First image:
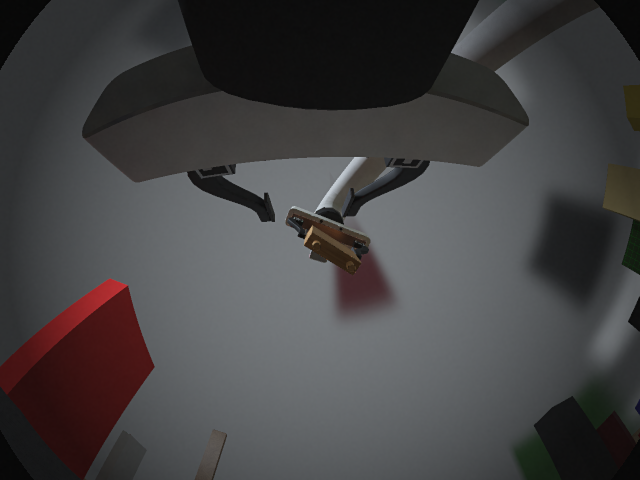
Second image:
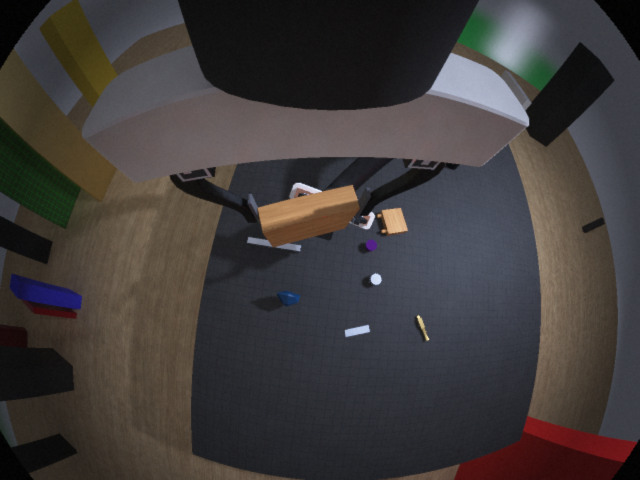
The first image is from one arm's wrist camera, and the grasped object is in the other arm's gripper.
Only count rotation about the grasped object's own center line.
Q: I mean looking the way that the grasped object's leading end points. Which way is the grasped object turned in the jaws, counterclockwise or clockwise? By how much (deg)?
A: counterclockwise, 11.3°
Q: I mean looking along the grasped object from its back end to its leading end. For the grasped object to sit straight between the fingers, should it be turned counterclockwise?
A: no
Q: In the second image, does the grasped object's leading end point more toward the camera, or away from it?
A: away
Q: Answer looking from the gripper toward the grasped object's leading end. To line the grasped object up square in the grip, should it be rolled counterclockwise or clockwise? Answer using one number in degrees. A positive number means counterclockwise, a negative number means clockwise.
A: -11.3
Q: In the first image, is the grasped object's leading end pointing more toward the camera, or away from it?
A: toward
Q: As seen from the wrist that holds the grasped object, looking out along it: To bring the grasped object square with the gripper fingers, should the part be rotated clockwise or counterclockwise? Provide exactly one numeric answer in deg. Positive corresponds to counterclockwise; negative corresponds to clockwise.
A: -11.3
